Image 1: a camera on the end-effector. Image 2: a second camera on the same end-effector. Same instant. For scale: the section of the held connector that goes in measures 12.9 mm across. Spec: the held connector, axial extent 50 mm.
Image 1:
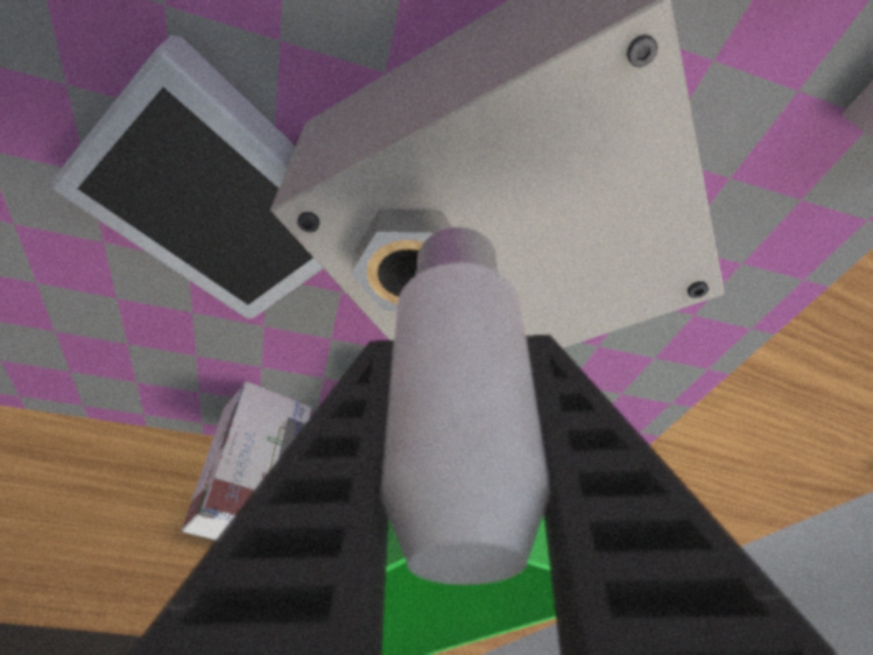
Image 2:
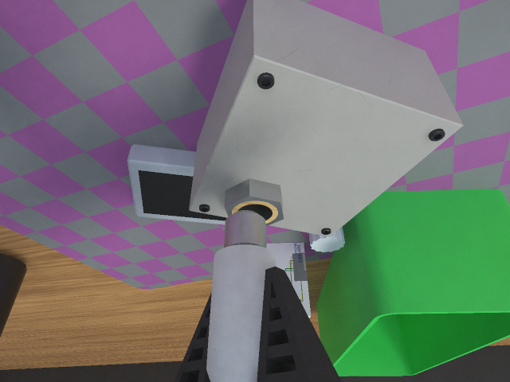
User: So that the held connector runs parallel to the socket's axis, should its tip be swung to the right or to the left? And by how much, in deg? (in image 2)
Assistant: 0°
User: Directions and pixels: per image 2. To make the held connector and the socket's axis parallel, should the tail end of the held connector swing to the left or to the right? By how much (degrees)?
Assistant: 0°
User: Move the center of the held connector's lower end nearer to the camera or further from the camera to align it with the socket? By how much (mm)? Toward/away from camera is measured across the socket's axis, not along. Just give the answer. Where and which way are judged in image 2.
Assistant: further, 17.2 mm
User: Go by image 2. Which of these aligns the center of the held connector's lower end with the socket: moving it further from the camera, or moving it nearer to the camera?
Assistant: further
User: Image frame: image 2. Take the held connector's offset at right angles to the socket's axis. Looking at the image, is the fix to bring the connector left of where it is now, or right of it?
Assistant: The fix is to bring it right.
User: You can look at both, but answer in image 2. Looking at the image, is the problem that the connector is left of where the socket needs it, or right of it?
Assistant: It's left of it.
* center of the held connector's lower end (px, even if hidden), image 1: (456, 252)
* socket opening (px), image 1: (410, 275)
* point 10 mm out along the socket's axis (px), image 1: (407, 309)
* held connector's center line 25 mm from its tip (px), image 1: (460, 368)
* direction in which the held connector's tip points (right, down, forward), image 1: [0.00, -0.73, 0.68]
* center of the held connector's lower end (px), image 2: (245, 217)
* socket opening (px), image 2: (254, 213)
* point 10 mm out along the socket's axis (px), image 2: (255, 237)
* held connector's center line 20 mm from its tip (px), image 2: (244, 277)
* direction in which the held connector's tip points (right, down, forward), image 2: [0.00, -0.81, 0.58]
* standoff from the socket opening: 12.0 mm
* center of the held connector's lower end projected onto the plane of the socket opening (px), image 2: (246, 187)
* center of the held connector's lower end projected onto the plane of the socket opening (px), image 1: (455, 211)
